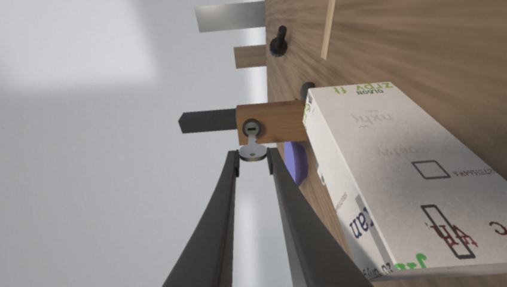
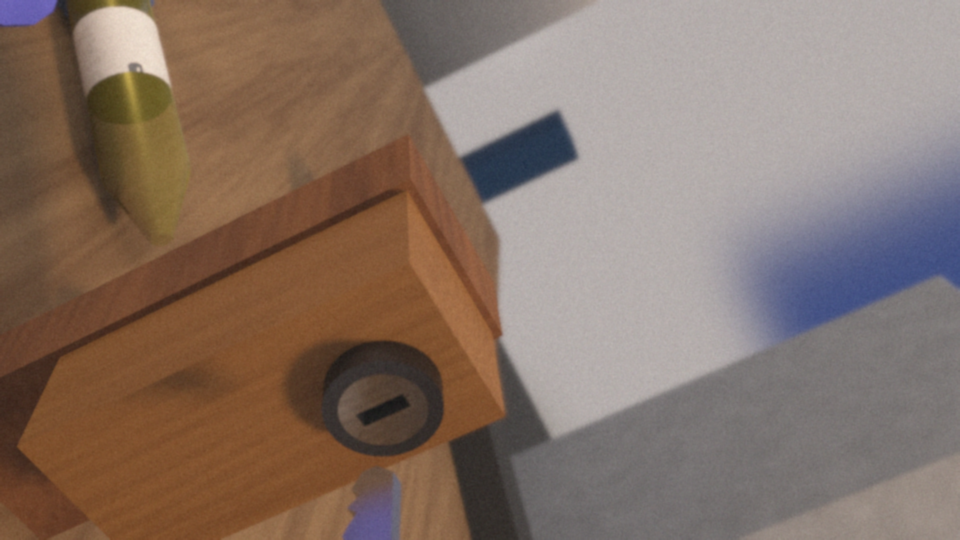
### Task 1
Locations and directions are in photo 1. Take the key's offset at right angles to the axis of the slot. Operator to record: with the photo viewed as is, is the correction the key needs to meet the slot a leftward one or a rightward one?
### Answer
Leftward
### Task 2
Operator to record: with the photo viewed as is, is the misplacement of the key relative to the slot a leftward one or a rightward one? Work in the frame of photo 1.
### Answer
Rightward
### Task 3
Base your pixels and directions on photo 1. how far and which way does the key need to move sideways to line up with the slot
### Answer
1.1 mm left
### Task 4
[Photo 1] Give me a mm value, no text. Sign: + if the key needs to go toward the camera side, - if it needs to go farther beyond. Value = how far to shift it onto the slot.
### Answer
0.9
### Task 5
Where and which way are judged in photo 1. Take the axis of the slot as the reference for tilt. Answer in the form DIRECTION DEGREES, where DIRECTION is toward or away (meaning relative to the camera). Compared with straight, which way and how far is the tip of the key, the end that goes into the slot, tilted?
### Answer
toward 5.5
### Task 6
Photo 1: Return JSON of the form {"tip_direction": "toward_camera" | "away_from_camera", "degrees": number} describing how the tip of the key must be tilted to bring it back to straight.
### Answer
{"tip_direction": "away_from_camera", "degrees": 5.5}
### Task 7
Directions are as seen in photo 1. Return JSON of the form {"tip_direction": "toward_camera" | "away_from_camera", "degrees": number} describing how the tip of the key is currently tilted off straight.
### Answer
{"tip_direction": "toward_camera", "degrees": 5.5}
